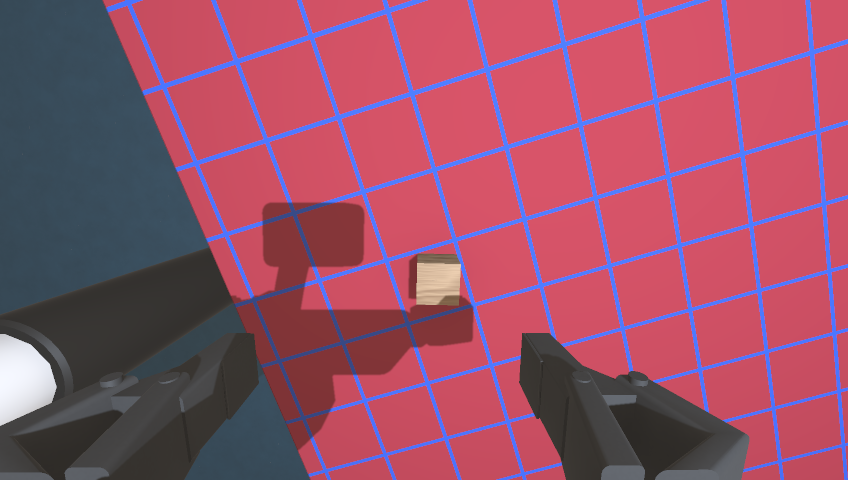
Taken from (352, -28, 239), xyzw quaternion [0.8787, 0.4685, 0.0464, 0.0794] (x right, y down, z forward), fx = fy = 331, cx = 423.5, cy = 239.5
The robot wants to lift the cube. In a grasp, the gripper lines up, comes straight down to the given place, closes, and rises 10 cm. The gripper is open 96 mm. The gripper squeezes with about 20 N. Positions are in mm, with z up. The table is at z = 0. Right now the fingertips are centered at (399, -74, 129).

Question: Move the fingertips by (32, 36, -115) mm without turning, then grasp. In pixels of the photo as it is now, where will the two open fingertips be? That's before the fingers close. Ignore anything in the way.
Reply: (404, 279) and (538, 279)

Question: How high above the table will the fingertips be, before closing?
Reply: 13 mm

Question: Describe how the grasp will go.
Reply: It's held firmly, and lifts cleanly.

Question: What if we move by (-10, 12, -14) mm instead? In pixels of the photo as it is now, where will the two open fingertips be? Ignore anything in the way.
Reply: (281, 305) and (523, 305)

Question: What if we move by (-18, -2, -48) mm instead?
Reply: (277, 281) and (469, 281)

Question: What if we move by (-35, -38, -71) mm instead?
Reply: (226, 279) and (395, 279)

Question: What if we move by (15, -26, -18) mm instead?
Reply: (252, 393) and (474, 392)
